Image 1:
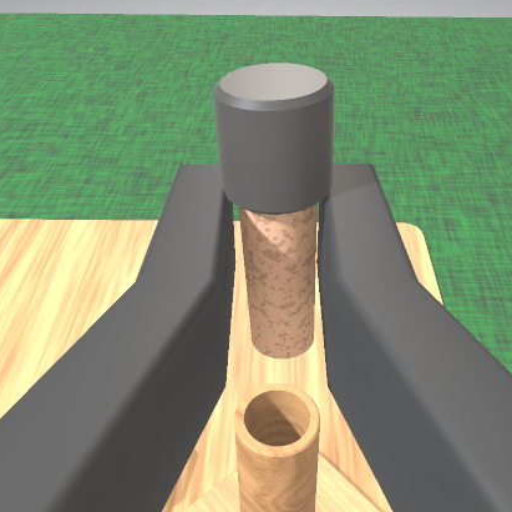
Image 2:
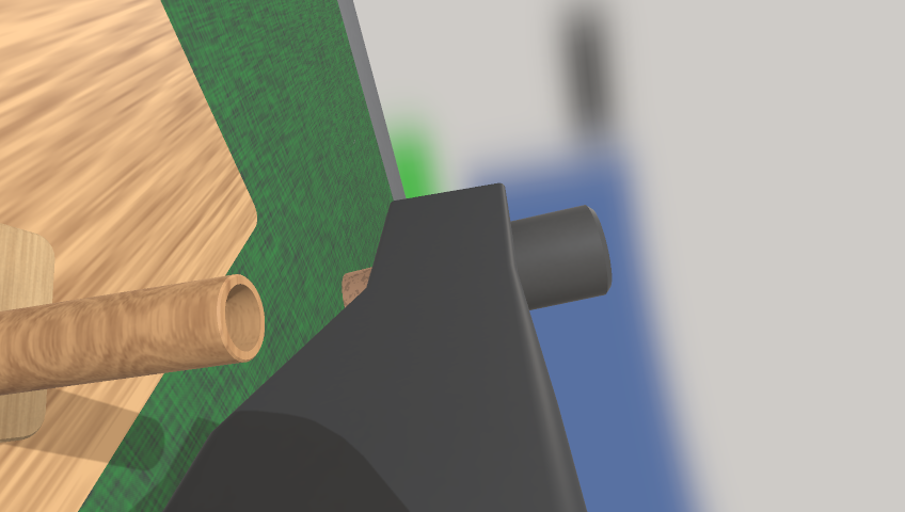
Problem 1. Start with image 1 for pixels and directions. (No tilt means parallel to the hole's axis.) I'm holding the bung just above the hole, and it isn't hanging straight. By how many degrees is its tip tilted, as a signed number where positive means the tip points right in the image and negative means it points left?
2°
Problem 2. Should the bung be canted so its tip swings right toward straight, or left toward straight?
Left
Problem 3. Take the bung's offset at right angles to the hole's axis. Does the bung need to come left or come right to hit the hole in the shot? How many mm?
Left, 1.0 mm
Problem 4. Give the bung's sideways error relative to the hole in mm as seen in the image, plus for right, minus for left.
+1.0 mm
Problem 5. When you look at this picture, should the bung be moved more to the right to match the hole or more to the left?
left
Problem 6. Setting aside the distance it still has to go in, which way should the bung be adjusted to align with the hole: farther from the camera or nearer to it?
Nearer
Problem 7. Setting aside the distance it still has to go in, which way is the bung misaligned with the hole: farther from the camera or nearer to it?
Farther
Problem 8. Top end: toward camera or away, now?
away
